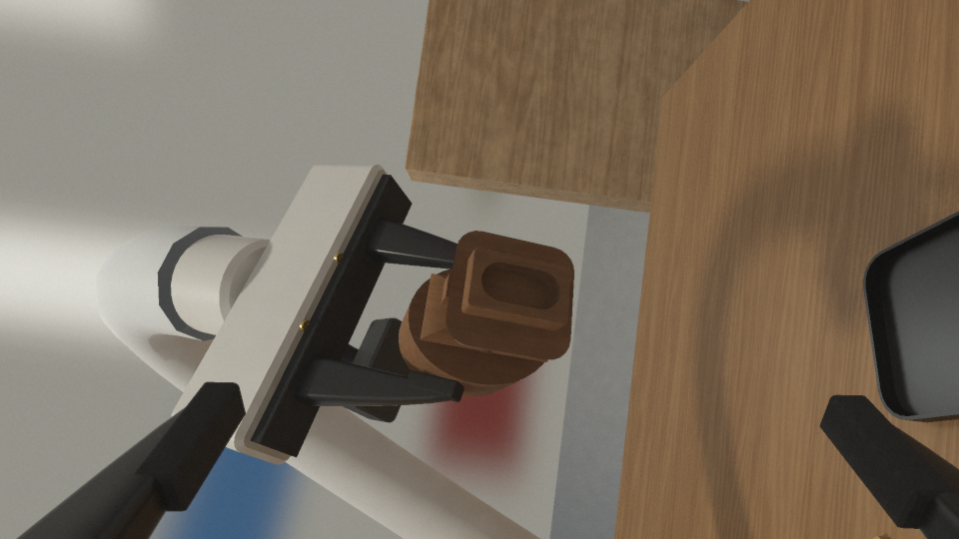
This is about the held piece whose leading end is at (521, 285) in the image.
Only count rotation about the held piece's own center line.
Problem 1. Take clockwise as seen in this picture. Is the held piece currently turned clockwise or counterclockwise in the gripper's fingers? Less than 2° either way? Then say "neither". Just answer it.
counterclockwise

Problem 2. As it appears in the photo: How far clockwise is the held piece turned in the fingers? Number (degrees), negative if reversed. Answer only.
-12

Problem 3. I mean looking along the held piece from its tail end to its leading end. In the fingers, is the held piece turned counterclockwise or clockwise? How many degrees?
clockwise, 12°

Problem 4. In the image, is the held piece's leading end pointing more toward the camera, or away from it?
toward
